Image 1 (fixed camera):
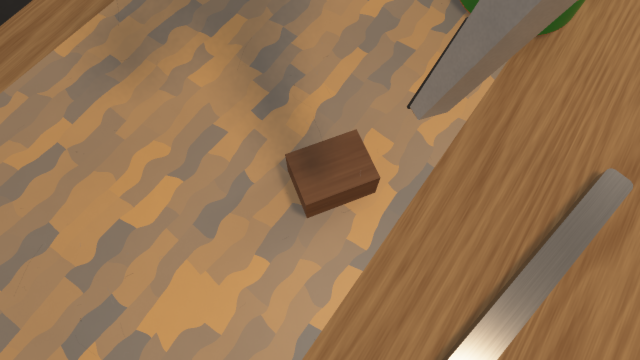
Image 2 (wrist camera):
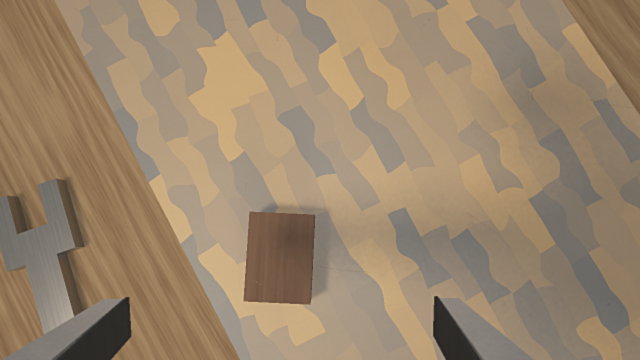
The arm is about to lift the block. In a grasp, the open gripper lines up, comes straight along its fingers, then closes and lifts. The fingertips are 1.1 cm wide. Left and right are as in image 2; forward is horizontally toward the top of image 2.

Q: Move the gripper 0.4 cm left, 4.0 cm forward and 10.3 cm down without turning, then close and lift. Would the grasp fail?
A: Yes.
